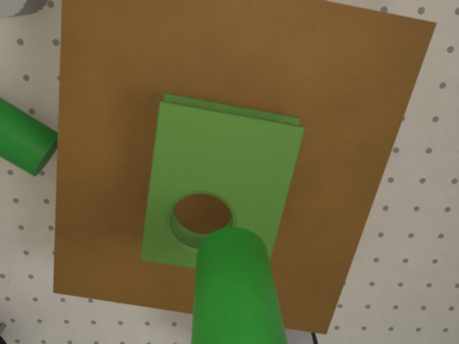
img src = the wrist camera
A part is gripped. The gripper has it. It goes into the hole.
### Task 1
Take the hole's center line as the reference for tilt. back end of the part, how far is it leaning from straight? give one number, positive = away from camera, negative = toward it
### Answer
-2°
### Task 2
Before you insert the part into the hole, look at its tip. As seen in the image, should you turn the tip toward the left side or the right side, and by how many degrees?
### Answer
The right side, 2 degrees
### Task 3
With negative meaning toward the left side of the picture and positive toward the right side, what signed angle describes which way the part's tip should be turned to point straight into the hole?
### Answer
+2°
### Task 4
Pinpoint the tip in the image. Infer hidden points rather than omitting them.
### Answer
x=232, y=258
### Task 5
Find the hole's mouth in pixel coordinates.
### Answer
x=201, y=223
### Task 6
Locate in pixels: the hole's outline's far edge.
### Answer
x=199, y=250
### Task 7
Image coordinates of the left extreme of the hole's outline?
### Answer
x=169, y=220
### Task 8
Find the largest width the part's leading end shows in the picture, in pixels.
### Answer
72
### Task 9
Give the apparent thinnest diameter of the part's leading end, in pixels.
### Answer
61
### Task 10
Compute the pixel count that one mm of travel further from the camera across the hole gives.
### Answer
1.8
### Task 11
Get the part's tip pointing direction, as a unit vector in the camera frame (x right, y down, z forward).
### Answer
[-0.03, -0.37, 0.93]
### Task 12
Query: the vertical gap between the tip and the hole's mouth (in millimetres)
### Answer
28.9
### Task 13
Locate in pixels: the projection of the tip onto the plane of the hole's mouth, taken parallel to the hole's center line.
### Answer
x=232, y=223
